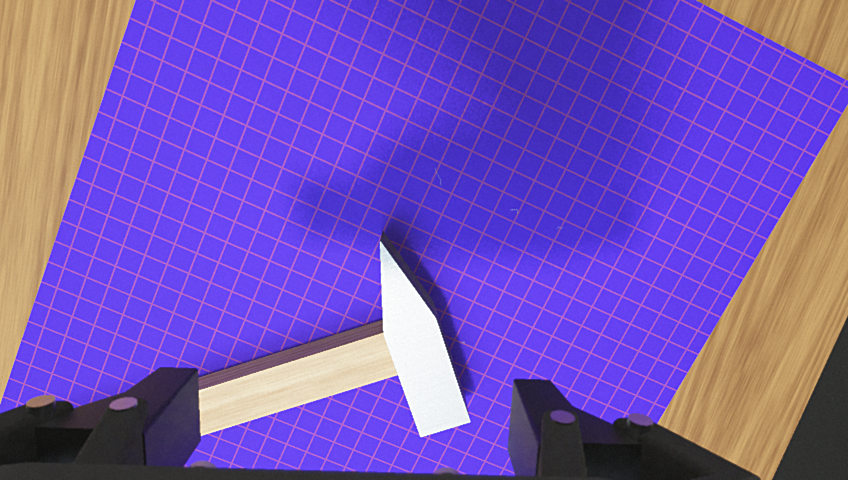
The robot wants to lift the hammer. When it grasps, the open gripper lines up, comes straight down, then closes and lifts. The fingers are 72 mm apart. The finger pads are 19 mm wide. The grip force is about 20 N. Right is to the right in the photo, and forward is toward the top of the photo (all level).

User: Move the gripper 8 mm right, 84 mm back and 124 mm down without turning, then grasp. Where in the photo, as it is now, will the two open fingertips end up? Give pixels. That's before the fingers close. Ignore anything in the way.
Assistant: (328, 436) and (477, 440)

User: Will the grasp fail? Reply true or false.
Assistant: true

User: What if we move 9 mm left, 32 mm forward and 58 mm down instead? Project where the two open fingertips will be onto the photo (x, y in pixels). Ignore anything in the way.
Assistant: (231, 225) and (455, 234)

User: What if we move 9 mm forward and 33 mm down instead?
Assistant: (239, 320) and (491, 329)

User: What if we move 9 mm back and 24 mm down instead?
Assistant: (235, 392) and (494, 400)

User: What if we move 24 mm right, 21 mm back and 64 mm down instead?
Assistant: (341, 367) and (543, 374)
